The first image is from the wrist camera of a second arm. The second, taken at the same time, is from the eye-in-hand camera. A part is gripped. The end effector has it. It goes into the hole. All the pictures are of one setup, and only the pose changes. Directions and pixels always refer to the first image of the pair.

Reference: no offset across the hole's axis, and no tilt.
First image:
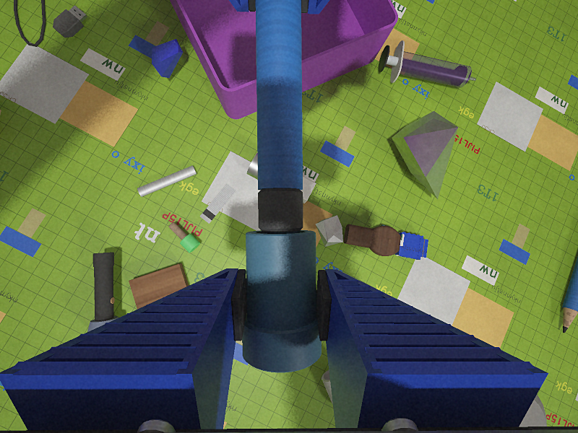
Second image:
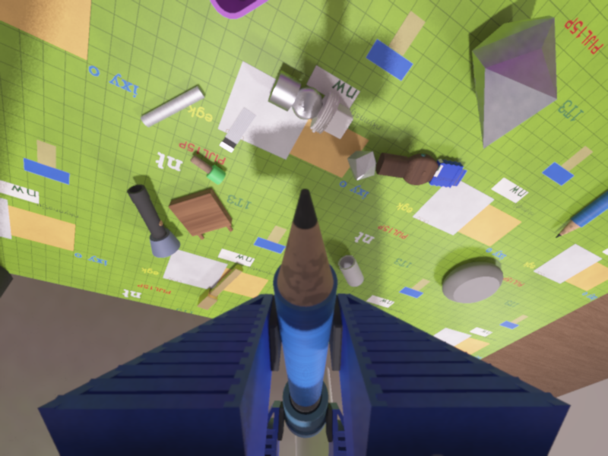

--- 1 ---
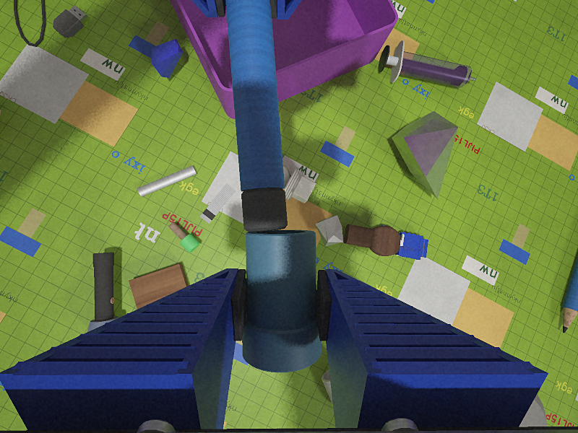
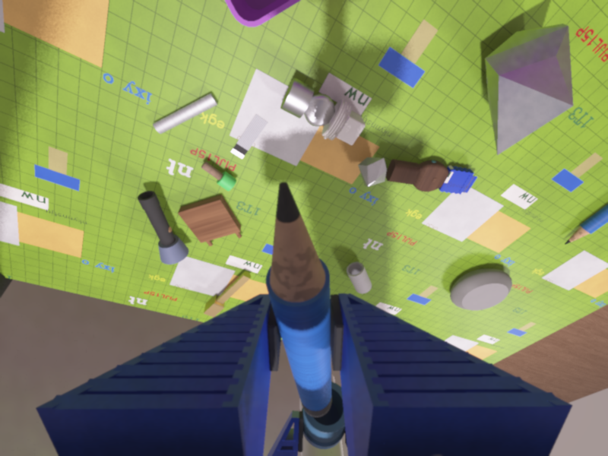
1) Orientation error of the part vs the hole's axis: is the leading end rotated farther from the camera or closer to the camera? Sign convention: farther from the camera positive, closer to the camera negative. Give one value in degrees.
0

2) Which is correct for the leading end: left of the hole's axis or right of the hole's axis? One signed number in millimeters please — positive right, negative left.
-4.6

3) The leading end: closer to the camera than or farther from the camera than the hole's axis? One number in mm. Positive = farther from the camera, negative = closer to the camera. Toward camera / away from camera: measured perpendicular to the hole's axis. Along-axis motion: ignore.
2.1

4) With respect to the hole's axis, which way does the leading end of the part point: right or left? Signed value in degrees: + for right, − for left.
4
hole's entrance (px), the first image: [280, 231]
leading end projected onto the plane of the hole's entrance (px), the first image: [266, 231]
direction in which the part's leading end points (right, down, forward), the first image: [0.08, 1.00, 0.02]

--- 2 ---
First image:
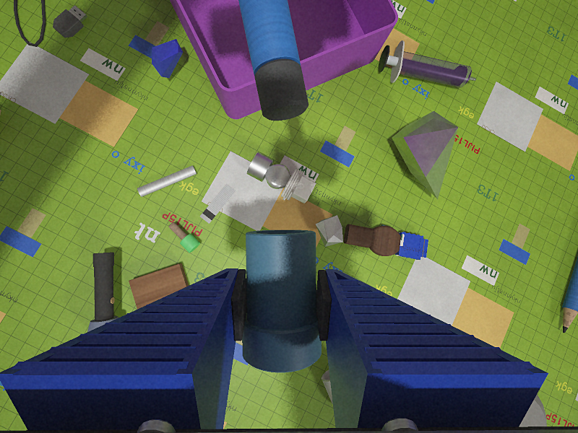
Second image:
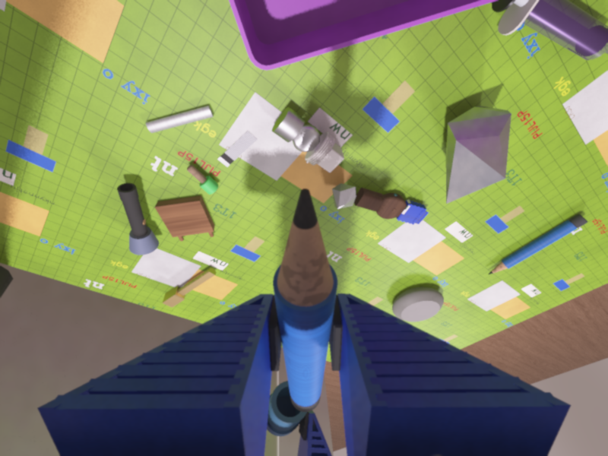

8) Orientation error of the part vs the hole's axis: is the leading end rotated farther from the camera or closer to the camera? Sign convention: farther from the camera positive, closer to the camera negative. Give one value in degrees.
0

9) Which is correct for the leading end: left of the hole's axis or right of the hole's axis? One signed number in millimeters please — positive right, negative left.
2.0

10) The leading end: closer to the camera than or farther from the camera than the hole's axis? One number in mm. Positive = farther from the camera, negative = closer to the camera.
-4.3

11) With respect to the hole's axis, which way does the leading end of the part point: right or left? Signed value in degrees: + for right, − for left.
11
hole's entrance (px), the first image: [280, 231]
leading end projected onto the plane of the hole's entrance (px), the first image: [287, 232]
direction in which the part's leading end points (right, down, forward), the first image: [0.20, 0.98, 0.03]
